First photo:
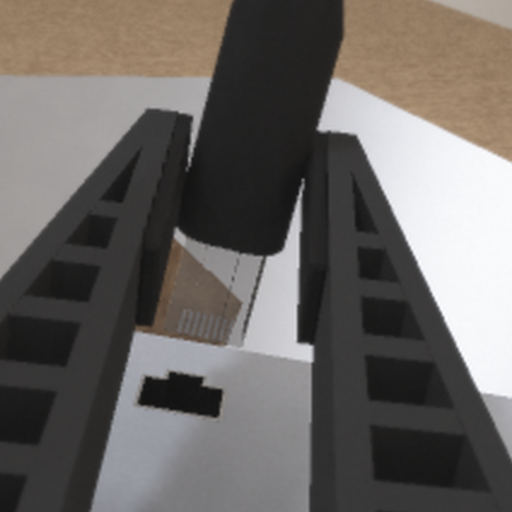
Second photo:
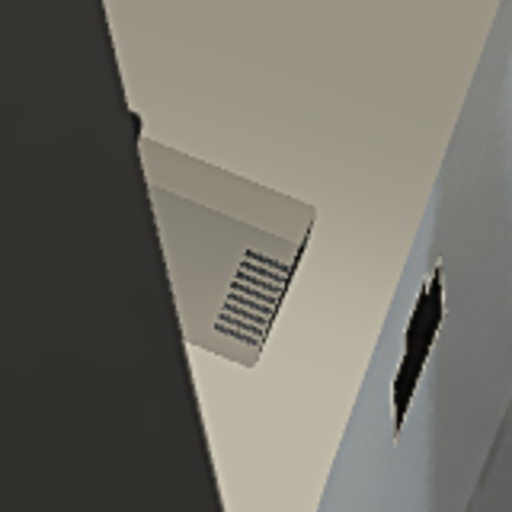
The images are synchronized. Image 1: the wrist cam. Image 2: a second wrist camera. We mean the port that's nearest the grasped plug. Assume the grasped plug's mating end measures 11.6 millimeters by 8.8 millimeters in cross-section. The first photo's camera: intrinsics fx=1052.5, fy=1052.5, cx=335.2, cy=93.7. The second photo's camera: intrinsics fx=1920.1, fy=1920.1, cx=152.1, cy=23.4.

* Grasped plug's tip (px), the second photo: (285, 288)
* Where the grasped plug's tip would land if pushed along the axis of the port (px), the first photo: (192, 392)
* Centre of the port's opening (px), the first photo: (181, 397)

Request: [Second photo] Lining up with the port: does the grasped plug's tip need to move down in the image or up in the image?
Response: Down

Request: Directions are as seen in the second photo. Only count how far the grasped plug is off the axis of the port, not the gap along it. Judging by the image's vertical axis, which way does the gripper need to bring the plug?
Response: Down

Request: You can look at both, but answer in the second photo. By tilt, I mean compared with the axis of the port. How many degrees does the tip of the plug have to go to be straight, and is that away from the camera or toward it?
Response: 4.8°, away from the camera

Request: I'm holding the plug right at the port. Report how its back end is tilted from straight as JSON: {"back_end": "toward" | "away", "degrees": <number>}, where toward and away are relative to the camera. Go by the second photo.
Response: {"back_end": "away", "degrees": 4.8}
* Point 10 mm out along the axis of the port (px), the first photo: (191, 340)
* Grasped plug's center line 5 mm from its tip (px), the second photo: (225, 263)
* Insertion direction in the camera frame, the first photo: [-0.20, 0.92, 0.33]
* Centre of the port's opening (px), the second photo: (418, 350)

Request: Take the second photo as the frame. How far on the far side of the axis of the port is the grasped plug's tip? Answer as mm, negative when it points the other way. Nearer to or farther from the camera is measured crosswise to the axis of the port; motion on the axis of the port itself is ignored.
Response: 0.6
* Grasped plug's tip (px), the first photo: (203, 330)
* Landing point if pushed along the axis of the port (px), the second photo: (422, 323)
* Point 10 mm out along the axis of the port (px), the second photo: (292, 318)
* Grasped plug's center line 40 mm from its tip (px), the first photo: (273, 70)

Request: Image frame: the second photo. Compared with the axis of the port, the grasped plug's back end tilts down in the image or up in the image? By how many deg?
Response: Up, 8.3°
